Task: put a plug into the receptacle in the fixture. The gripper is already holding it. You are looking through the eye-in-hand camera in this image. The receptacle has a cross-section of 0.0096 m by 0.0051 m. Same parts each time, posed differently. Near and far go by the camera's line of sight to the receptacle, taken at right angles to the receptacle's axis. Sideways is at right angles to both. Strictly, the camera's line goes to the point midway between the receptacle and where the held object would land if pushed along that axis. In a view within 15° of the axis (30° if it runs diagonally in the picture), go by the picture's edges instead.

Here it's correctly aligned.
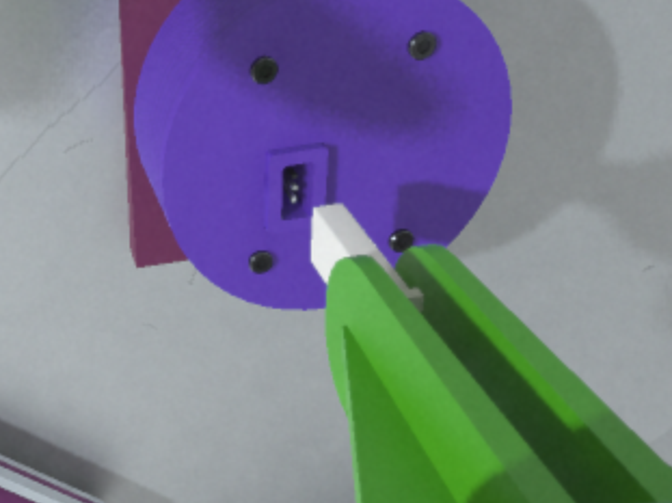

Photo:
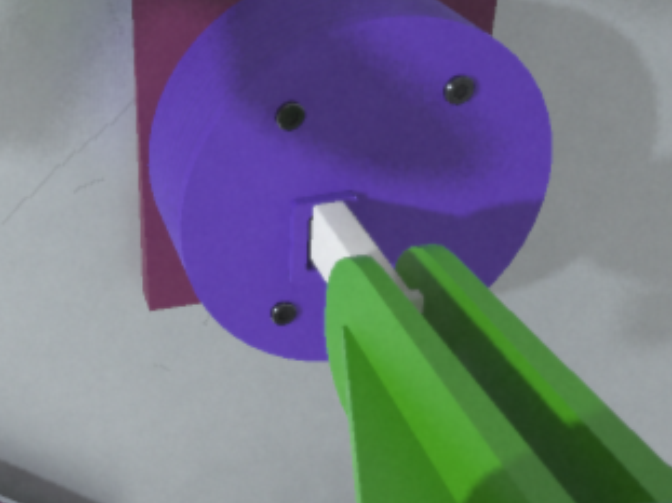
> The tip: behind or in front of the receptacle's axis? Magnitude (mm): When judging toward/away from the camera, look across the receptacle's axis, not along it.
In front, 2.1 mm
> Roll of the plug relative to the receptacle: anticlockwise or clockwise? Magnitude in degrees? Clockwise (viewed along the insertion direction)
0°
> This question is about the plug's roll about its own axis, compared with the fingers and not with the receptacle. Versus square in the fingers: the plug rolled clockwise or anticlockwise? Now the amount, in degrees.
0°
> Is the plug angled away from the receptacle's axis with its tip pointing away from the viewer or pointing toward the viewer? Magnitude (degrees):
Toward, 1°
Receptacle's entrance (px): [323, 242]
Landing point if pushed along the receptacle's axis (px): [324, 227]

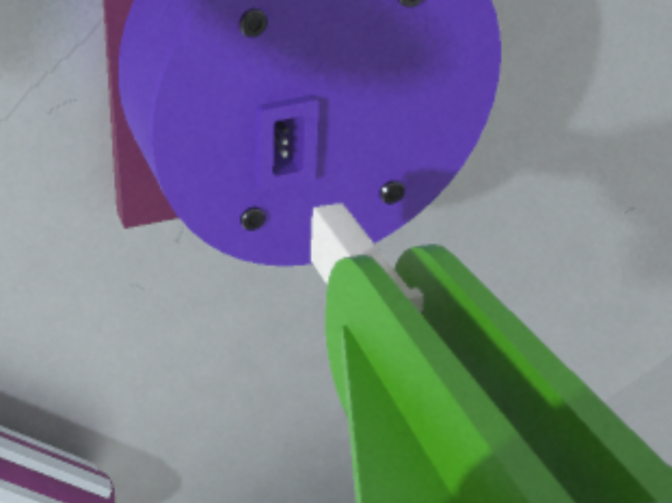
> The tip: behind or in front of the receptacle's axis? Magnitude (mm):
Behind, 5.1 mm
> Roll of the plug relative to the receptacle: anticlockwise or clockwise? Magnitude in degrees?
Clockwise, 1°
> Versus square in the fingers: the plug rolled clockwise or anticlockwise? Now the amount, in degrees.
0°
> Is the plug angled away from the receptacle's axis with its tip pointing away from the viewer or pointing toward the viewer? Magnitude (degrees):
Away, 3°
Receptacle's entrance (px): [288, 146]
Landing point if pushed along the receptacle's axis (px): [287, 181]

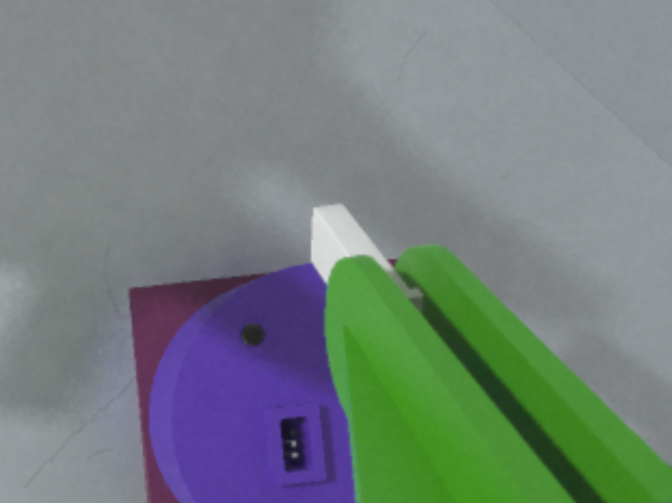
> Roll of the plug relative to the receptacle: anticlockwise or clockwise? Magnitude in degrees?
Anticlockwise, 3°
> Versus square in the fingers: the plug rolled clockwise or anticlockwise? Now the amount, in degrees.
0°
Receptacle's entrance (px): [296, 444]
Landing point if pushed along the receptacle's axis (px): [278, 254]

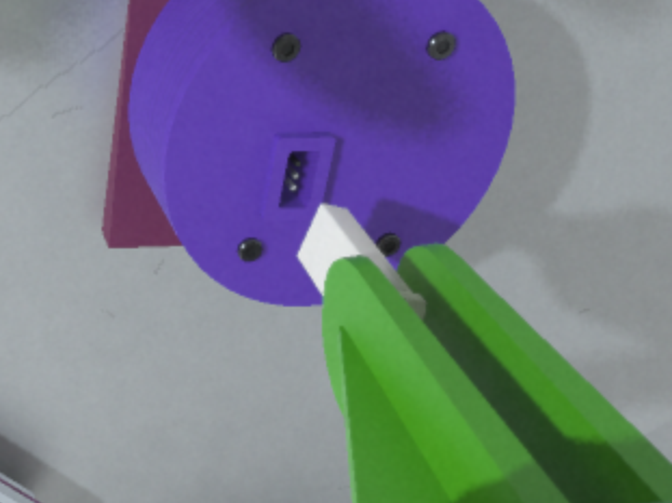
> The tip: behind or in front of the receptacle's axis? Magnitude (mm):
Behind, 2.3 mm
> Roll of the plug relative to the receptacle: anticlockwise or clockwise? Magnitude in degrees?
Clockwise, 13°
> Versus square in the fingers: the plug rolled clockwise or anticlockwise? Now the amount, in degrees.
Clockwise, 22°
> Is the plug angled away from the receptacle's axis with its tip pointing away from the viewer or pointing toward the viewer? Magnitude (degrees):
Away, 2°
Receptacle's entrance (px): [298, 180]
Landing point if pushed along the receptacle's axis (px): [294, 199]

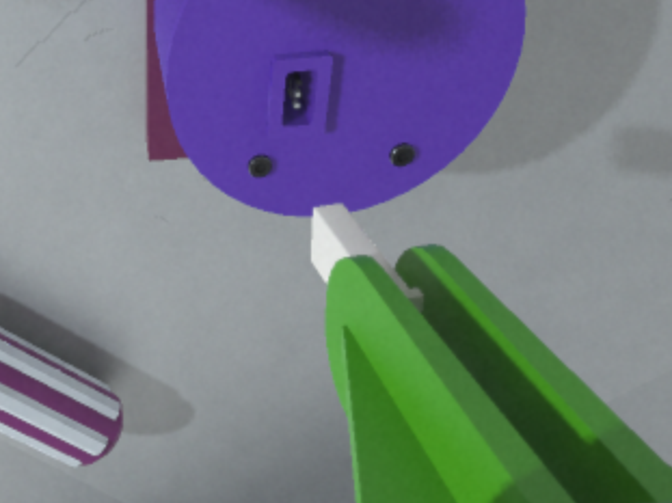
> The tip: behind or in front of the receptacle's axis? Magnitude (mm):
Behind, 7.6 mm
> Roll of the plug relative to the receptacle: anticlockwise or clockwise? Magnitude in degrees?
Anticlockwise, 1°
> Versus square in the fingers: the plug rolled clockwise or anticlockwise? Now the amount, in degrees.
0°
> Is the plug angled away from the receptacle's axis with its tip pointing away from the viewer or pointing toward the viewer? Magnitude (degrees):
Away, 4°
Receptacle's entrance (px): [299, 98]
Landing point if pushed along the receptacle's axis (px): [295, 144]

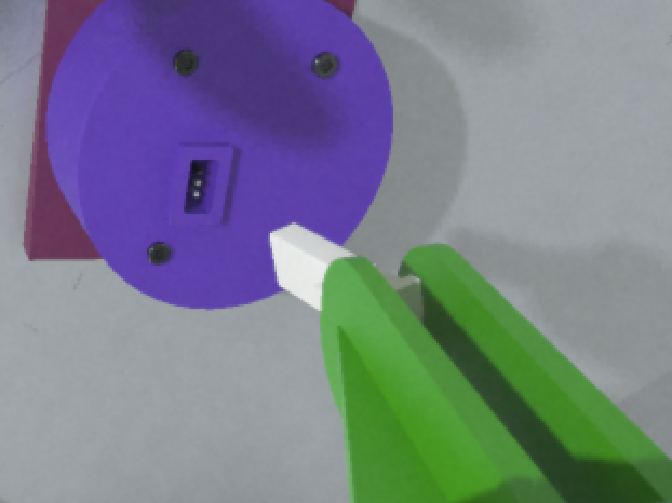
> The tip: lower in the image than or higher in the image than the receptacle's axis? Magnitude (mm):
Lower, 1.6 mm
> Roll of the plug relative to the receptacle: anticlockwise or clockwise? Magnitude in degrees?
Anticlockwise, 20°
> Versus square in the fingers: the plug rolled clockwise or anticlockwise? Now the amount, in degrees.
Anticlockwise, 10°
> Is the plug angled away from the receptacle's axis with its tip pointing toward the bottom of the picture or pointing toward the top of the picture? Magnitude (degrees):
Down, 5°
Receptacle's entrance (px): [201, 186]
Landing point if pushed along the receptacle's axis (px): [226, 194]

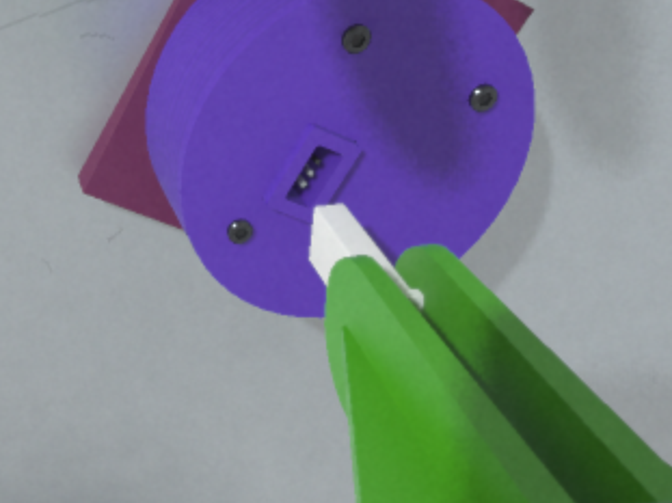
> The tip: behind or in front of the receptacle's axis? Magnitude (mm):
Behind, 2.5 mm
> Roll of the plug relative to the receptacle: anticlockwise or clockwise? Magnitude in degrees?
Anticlockwise, 28°
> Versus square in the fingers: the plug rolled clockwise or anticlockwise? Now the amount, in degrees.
Clockwise, 3°
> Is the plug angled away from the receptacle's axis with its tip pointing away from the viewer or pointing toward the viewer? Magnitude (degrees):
Away, 2°
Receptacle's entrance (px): [313, 177]
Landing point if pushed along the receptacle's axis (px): [303, 202]
